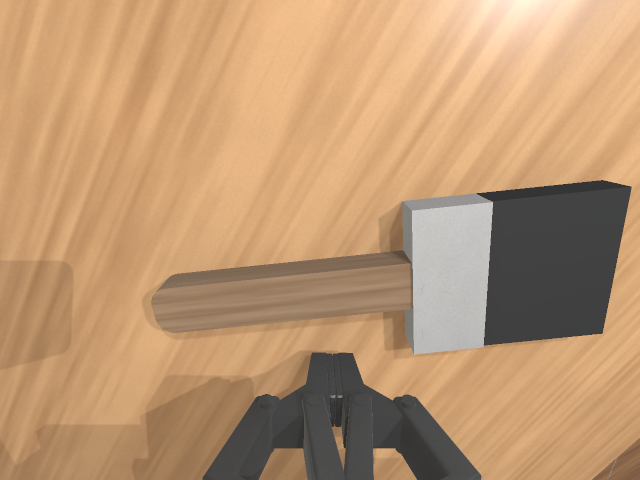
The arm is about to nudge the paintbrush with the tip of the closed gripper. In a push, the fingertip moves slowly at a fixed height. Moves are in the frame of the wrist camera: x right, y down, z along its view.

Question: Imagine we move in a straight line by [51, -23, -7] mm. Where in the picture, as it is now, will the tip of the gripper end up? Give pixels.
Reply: [467, 312]

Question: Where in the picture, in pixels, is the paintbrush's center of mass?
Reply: [428, 277]

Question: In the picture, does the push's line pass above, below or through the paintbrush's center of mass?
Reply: Below it

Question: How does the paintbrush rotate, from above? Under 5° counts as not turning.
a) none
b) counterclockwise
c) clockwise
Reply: b

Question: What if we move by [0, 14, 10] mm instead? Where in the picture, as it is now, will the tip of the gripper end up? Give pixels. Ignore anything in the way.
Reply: [330, 391]

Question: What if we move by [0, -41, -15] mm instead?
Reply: [333, 264]

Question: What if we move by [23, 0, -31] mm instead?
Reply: [410, 402]
